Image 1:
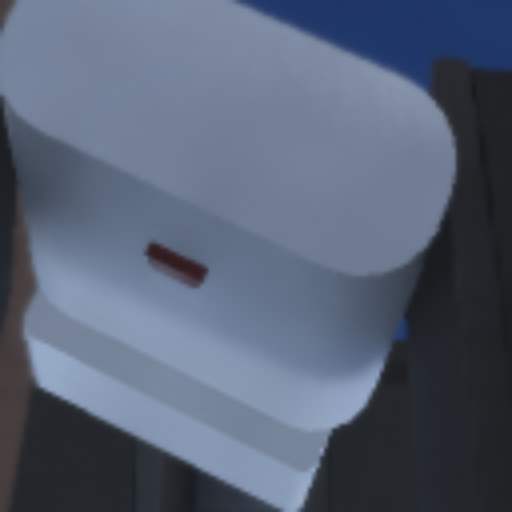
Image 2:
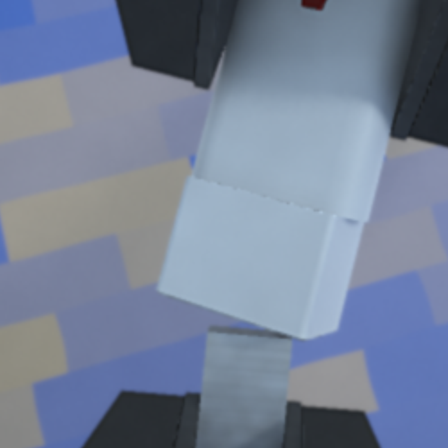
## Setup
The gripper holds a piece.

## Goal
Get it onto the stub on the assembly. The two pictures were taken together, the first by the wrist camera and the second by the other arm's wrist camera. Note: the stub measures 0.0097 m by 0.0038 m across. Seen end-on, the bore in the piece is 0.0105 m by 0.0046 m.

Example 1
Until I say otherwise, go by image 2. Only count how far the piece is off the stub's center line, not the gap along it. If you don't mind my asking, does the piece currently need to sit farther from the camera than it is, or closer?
closer
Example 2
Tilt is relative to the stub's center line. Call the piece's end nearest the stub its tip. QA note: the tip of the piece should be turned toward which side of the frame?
Right
